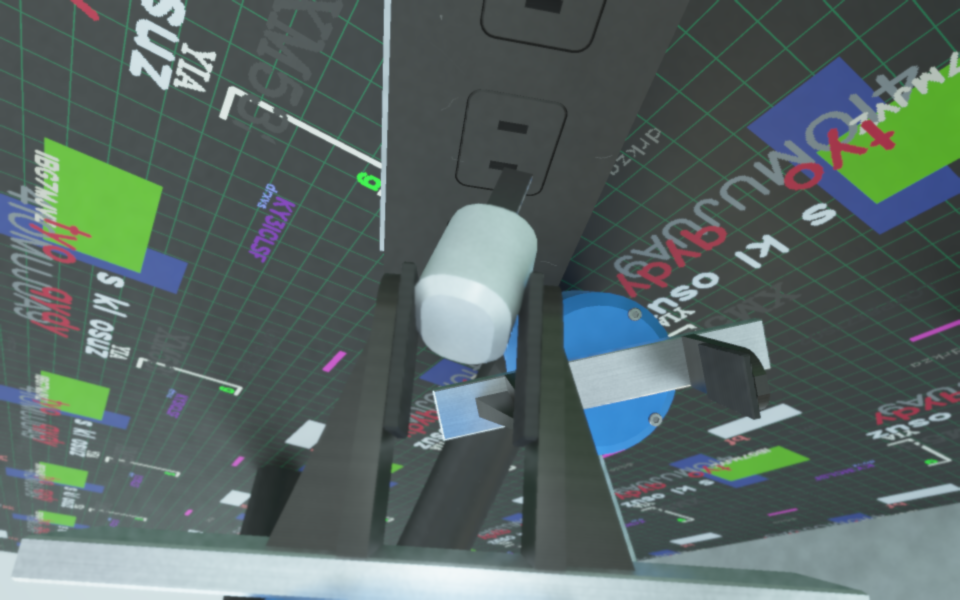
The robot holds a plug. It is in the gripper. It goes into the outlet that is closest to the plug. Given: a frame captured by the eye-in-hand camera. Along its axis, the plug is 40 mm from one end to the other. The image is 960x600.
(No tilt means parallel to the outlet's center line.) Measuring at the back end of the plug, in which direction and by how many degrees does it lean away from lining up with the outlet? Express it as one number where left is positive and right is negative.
+14.1°

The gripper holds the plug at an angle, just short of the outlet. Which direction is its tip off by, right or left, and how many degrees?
Right, 14.1 degrees

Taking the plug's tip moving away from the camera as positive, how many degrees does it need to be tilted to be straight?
-6.5°

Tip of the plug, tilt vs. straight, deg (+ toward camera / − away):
-6.5°

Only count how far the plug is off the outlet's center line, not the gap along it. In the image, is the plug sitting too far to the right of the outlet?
Yes

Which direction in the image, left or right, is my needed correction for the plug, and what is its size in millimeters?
Left, 2 mm

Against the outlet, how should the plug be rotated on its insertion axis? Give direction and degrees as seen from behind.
Clockwise 5.9°

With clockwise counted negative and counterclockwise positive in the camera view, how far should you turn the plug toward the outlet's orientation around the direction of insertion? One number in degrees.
-5.9°

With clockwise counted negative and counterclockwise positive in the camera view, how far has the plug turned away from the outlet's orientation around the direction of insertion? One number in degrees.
+5.9°

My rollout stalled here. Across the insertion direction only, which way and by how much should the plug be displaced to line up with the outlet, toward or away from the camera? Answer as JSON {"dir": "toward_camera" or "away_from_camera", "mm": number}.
{"dir": "away_from_camera", "mm": 7}
